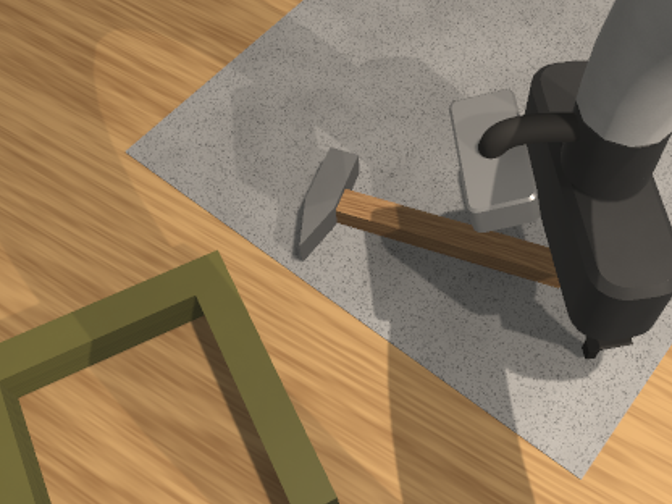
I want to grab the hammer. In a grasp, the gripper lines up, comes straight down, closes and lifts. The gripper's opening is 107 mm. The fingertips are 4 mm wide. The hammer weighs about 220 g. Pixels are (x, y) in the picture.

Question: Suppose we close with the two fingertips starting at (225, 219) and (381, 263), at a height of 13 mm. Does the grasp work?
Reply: Yes.
